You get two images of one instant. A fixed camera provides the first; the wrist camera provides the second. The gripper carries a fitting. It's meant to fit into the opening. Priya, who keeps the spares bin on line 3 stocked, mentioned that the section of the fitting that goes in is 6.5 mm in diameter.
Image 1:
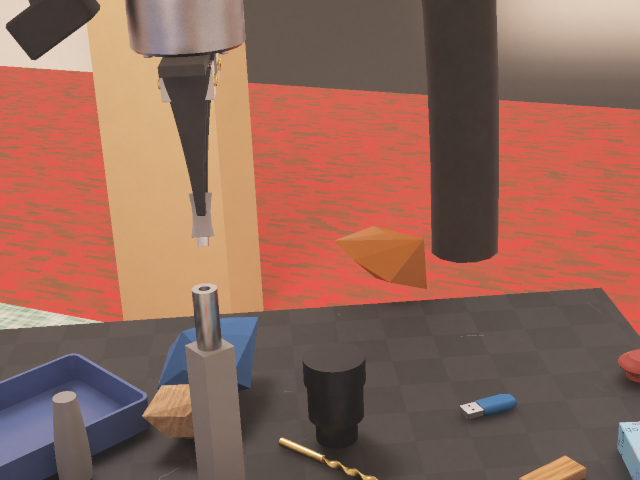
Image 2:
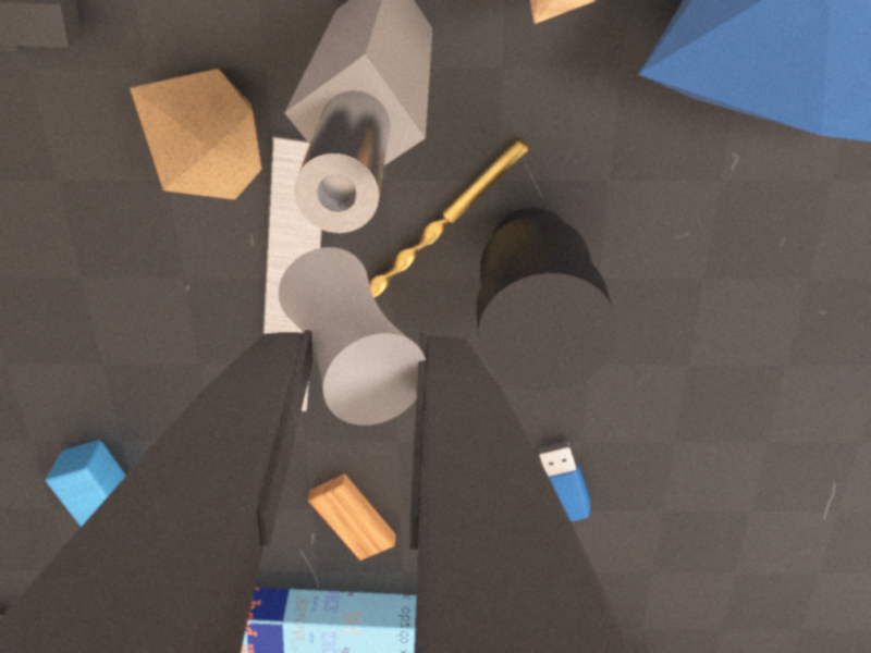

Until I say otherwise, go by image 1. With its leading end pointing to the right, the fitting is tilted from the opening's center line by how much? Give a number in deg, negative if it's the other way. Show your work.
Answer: Leading end at (203, 246)
10 mm back along its center line: (202, 228)
If it were straight, that would be at (202, 229)
The difference has a component of 0.5 px to the right
At about 1.81 px/mm, that's 0.5 / 1.81 = 0.3 mm
Its tail end leans asin(0.3 / 10) = 2° that way, so its leading end points to the left
Final answer: -2
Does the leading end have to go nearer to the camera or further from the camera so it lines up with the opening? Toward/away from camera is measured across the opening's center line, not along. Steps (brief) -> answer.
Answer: Image 1: leading end at (203, 246), opening at (204, 288)
Image 2: leading end at (314, 273), opening at (336, 194)
Let g be the gap along the axis, d the offset away from image 1's camera, and s the offset to the right in image 1
s ≈ 1.6 mm
In image 1 it looks 23.4 mm out along the axis: 0.91 g + 0.41 d = 23.4
In image 2 it looks 0.0 mm across the axis (right is positive): 0.93 d + 0.37 s = 0.0
Solving: g = 26.0 mm, d = -0.6 mm
Final answer: further
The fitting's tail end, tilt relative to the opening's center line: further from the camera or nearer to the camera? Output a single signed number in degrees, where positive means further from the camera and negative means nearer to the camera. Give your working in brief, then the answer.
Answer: If it were straight, the fitting would be seen about 68° from end-on
It's seen about 90° from end-on
Its tail end leans 90 - 68 = 22° further from the camera, so its leading end points nearer to the camera
Final answer: 22
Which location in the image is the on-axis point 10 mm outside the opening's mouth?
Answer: (202, 272)
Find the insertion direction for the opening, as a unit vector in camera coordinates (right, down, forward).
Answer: [0.04, 0.93, 0.37]
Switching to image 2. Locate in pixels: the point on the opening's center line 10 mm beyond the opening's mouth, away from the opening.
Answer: (329, 218)
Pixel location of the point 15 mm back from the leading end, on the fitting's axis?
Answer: (342, 322)
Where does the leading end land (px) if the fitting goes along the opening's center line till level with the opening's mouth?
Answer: (334, 203)
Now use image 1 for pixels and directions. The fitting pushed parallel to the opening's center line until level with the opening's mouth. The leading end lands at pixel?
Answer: (207, 288)
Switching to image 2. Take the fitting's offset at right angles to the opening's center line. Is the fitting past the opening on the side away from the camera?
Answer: Yes
